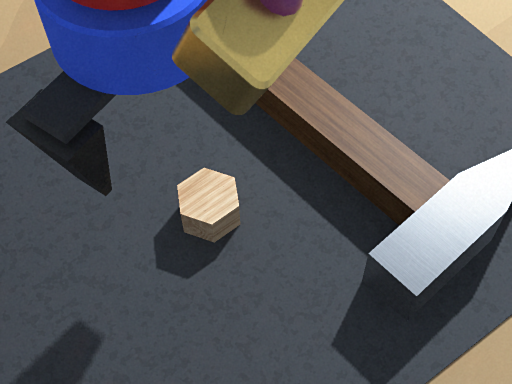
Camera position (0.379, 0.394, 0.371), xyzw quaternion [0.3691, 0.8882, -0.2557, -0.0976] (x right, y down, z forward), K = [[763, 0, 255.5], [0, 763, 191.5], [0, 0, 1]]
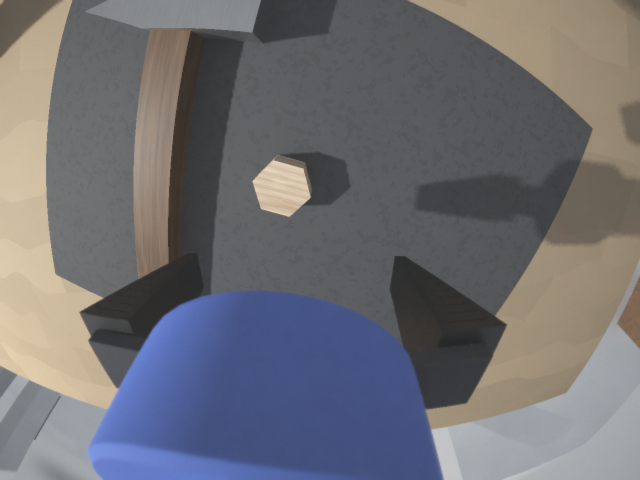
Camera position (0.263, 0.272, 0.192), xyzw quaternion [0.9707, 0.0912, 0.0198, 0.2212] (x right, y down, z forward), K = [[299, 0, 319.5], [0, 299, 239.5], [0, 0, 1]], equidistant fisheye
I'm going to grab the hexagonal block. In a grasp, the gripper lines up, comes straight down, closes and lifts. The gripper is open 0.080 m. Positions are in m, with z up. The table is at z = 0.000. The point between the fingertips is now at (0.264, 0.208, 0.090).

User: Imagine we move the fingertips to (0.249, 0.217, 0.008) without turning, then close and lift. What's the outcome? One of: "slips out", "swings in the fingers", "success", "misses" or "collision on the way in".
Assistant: success

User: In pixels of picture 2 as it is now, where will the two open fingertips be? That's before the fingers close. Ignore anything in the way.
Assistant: (223, 189) and (345, 188)

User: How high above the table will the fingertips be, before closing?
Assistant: 0.008 m

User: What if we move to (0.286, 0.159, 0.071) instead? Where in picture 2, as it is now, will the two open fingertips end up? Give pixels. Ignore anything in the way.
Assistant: (251, 331) and (393, 332)

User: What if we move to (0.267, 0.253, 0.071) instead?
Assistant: (225, 155) and (416, 158)

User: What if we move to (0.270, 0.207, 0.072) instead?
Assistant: (225, 253) and (395, 255)

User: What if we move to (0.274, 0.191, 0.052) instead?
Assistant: (240, 263) and (385, 265)

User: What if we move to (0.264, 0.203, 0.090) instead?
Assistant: (200, 280) and (388, 283)

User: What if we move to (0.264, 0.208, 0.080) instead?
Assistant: (207, 258) and (387, 261)

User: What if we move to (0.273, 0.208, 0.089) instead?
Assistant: (220, 272) and (410, 274)
